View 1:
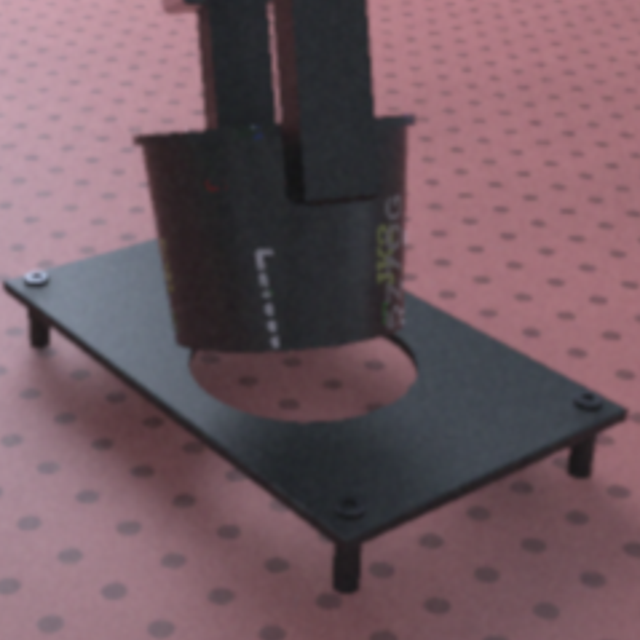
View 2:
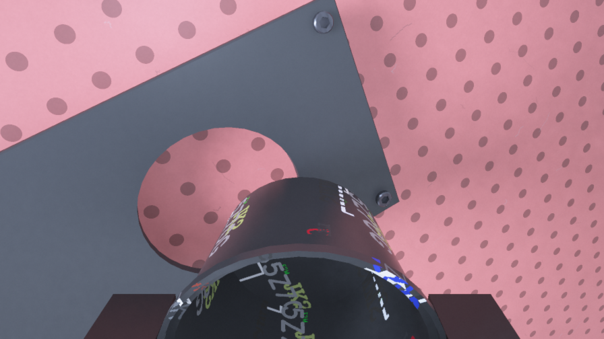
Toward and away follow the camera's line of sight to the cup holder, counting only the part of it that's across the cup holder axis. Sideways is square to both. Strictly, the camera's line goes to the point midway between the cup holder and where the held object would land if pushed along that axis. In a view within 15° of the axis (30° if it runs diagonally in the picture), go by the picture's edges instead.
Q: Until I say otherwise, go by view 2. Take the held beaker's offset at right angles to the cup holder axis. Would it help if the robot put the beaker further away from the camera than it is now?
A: No
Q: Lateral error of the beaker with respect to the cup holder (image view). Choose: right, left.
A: Right
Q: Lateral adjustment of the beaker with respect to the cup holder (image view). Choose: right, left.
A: Left
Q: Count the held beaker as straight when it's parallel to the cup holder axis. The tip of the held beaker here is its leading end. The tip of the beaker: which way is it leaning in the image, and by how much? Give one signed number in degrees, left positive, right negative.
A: -19°
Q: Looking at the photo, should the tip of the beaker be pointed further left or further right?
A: It should be pointed further left.
